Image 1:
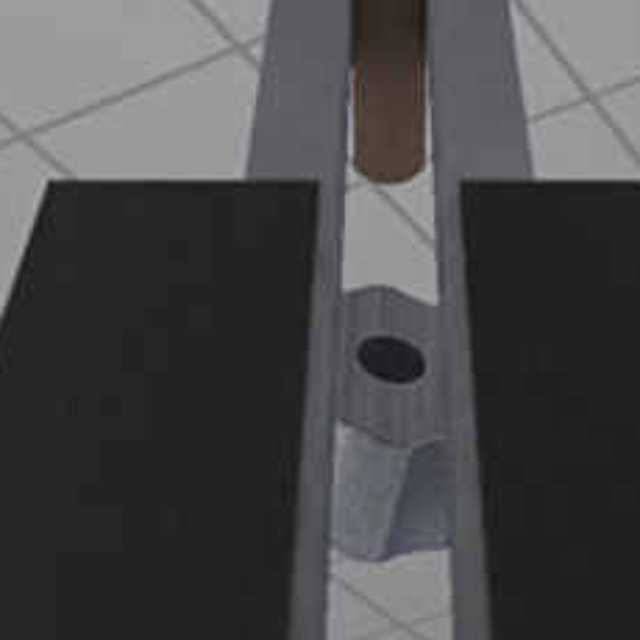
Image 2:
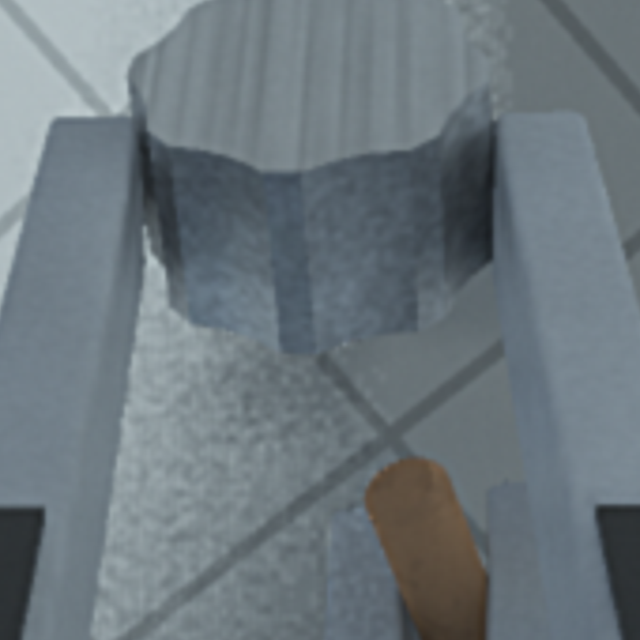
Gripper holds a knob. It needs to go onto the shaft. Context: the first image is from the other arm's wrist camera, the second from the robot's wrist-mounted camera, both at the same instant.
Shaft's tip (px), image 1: (389, 173)
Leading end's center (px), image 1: (391, 359)
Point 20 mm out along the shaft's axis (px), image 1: (389, 385)
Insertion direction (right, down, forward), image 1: [0.00, -0.94, -0.33]
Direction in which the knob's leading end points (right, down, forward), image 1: [0.21, -0.87, -0.44]
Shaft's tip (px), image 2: (403, 483)
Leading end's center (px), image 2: (322, 248)
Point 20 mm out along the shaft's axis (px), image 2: (319, 274)
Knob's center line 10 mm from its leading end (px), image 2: (311, 114)
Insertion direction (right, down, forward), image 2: [0.29, 0.71, 0.64]
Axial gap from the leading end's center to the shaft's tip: 19.3 mm
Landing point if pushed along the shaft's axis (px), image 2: (401, 448)
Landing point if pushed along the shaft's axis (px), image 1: (391, 158)

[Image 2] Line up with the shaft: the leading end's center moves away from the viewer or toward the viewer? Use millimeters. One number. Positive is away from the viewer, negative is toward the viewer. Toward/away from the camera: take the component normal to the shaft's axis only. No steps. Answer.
-3.0

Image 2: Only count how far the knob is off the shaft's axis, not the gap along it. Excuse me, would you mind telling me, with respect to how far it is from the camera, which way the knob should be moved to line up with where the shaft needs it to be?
Nearer the camera

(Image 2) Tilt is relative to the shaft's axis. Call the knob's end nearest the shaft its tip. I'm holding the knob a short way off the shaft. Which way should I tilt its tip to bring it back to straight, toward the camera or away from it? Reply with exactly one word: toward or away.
away

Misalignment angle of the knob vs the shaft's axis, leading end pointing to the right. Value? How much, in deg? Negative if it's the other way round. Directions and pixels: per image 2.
-14

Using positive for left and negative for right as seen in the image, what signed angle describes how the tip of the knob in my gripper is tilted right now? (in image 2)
14°

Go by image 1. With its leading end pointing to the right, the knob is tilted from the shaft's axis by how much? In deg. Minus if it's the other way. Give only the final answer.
12

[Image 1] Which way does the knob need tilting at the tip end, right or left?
Left
